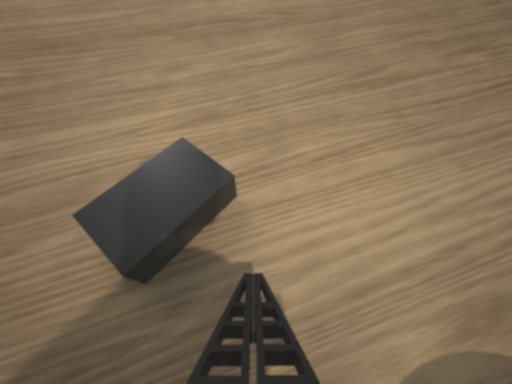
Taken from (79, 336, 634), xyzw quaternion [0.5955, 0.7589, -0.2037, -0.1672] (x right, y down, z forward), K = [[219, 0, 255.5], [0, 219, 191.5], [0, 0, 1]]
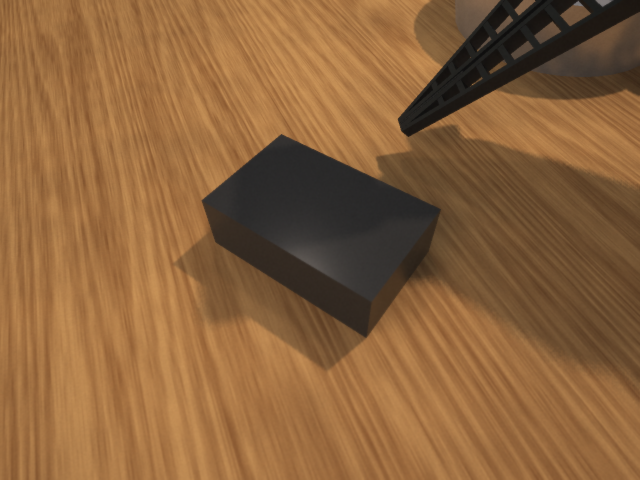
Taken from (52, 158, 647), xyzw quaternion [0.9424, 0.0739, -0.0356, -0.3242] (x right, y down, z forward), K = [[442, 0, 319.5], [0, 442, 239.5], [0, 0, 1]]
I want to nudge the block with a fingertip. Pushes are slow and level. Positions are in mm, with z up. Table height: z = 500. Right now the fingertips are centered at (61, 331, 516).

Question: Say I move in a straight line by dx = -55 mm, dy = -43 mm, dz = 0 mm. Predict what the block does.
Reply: It slides, and turns counterclockwise by about 25° (seen from above).

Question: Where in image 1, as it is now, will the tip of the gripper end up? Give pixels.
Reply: (209, 173)

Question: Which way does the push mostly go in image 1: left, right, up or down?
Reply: up

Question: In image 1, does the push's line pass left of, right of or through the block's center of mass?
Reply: Right of it
